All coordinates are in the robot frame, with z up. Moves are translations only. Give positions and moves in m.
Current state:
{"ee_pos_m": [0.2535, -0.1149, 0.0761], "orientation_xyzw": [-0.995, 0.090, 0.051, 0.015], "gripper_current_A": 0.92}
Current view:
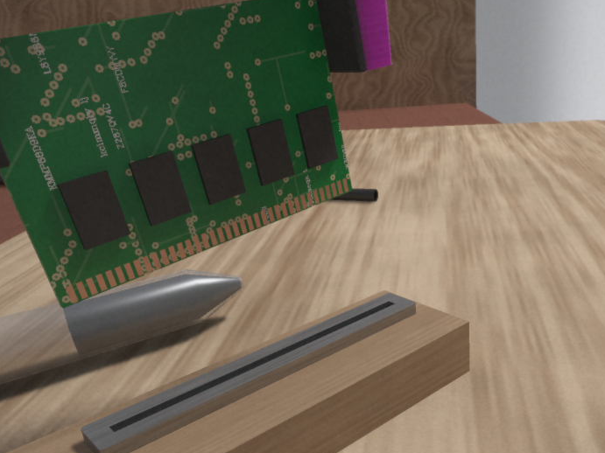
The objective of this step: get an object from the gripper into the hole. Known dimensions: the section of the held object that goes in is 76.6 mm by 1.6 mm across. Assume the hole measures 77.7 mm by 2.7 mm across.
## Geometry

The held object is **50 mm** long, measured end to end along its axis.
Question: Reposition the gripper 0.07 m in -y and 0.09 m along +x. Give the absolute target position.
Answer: [0.3435, -0.1849, 0.0761]
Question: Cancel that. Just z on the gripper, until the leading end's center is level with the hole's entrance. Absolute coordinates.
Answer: [0.2535, -0.1149, 0.0498]
